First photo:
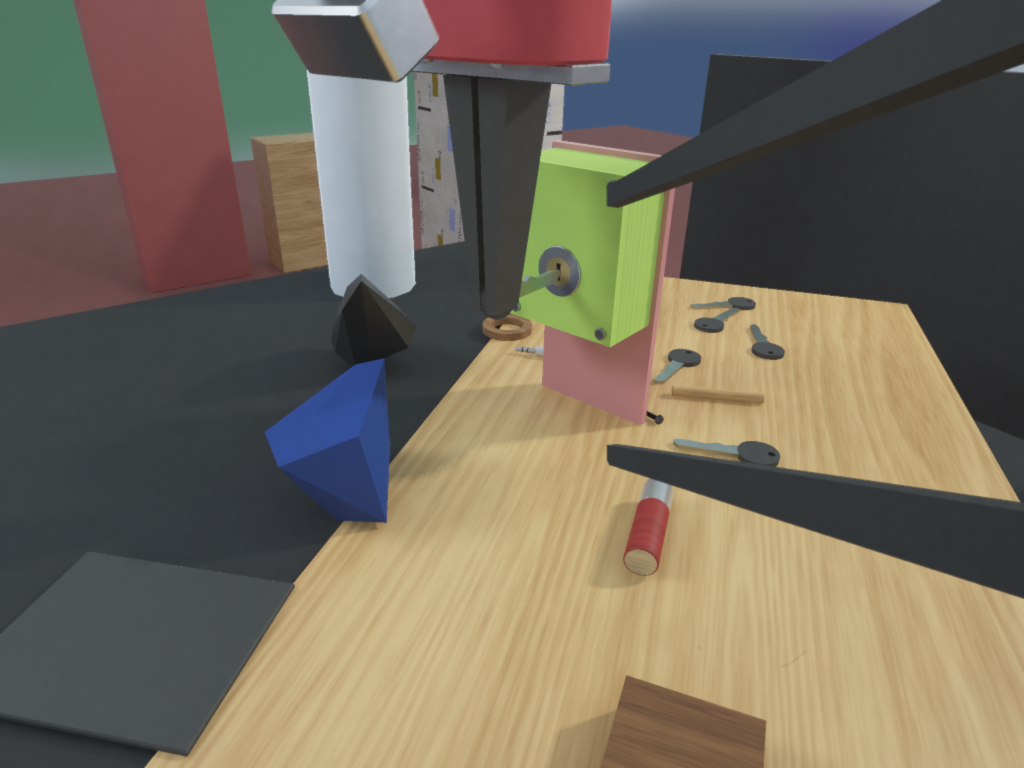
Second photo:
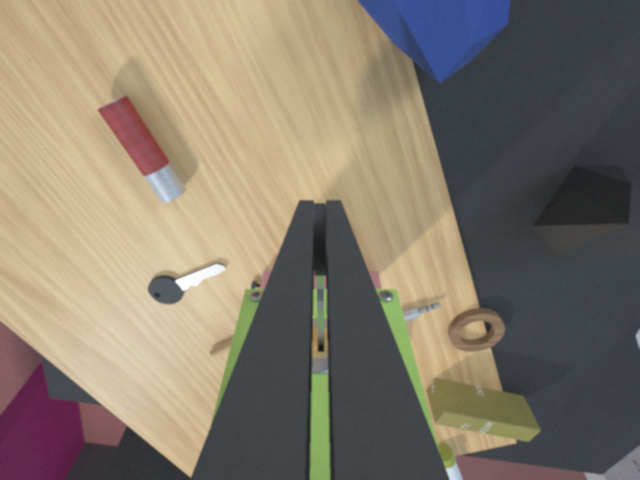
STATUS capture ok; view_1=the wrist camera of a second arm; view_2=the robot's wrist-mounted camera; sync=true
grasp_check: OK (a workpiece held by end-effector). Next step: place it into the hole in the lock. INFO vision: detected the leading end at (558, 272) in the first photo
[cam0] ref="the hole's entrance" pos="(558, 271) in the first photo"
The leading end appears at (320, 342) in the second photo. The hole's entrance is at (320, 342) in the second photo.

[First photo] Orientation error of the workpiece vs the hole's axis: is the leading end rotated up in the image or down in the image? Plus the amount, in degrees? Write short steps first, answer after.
Leading end at (558, 272)
50 mm back along its center line: (489, 300)
If it were straight, that would be at (488, 299)
The difference has a component of 0.4 px down in the image
At about 2.32 px/mm, that's 0.4 / 2.32 = 0.2 mm
Its rear end leans asin(0.2 / 50) = 0° that way
So: 0 degrees

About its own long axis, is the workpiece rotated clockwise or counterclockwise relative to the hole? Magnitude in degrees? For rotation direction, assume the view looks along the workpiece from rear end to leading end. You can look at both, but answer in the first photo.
0 degrees
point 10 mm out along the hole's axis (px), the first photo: (545, 277)
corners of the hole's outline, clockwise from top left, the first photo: (556, 262), (560, 263), (559, 281), (555, 279)
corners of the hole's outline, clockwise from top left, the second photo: (317, 333), (324, 333), (324, 352), (317, 352)
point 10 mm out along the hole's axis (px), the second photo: (320, 321)
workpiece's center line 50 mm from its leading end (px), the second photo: (319, 218)
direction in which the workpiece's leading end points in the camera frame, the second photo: [0.01, 0.84, 0.54]
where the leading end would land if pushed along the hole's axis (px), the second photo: (320, 342)
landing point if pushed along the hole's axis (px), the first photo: (558, 272)
